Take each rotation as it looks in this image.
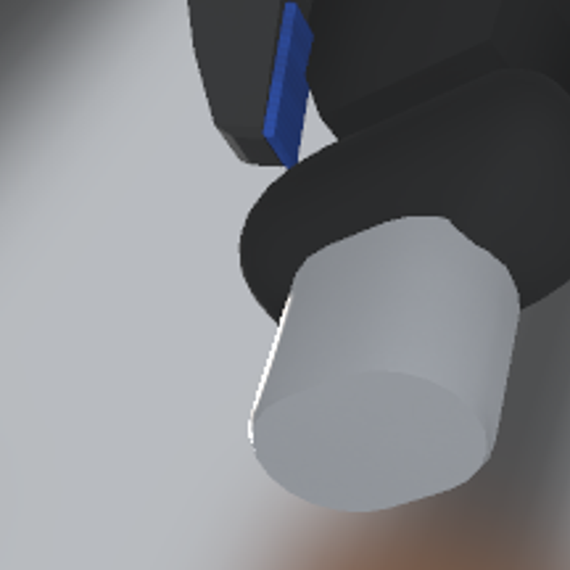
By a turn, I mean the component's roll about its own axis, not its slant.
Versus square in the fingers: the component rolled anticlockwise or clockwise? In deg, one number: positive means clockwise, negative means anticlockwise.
-28
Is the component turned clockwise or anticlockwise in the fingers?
anticlockwise
